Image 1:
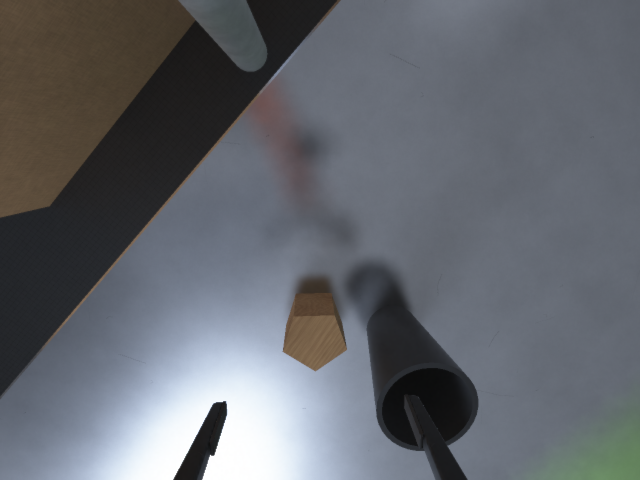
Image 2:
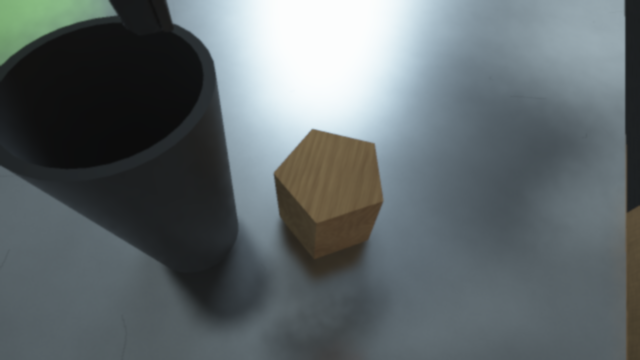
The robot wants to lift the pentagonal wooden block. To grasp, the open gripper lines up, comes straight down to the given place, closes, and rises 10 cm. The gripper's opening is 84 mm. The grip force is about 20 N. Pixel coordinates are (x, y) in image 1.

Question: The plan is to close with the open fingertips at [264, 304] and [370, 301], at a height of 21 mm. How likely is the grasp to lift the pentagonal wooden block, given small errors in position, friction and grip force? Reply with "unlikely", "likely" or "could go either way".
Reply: could go either way
